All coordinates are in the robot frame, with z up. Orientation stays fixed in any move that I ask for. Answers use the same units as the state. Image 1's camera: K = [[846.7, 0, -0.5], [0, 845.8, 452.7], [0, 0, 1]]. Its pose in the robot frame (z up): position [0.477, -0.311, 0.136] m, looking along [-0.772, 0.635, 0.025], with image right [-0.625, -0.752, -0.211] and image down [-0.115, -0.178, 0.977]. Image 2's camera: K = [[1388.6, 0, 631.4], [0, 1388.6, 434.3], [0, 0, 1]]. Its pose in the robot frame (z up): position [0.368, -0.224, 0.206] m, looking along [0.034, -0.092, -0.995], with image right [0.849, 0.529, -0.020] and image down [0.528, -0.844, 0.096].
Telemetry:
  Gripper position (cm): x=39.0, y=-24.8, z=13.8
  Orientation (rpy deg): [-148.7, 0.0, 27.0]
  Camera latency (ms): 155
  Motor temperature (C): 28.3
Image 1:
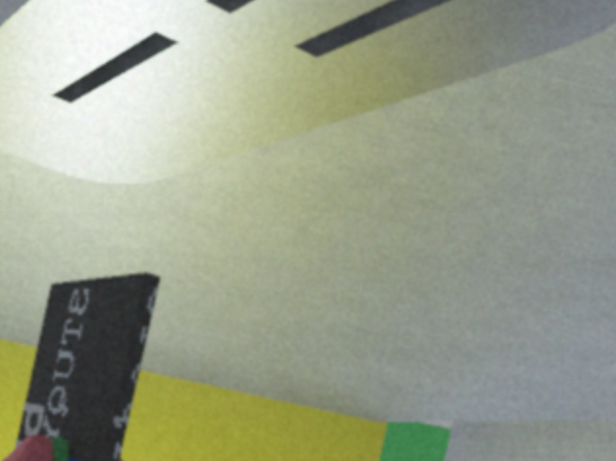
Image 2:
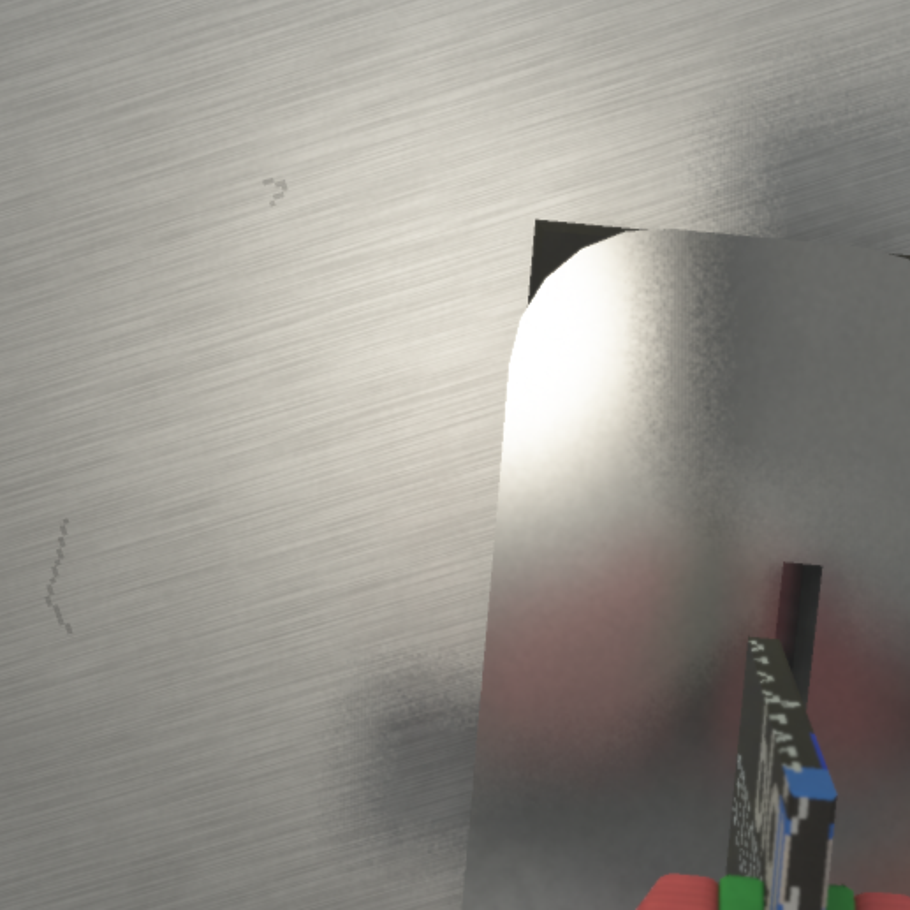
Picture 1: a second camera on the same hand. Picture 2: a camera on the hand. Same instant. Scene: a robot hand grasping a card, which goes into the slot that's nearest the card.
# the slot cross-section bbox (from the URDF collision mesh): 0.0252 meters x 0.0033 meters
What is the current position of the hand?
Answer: x=39.0, y=-24.8, z=13.8
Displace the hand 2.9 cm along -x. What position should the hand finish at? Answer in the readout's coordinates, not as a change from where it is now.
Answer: x=36.1, y=-24.8, z=13.8
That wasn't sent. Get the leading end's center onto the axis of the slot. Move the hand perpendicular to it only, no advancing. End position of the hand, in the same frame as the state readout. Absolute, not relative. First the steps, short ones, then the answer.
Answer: Now at x=39.0, y=-24.8, z=13.8
Move by x=0.4, y=0.2, z=0.0
x: 39.0 + 0.4 = 39.4
y: -24.8 + 0.2 = -24.6
z: 13.8 + 0.0 = 13.8
=> x=39.4, y=-24.6, z=13.8
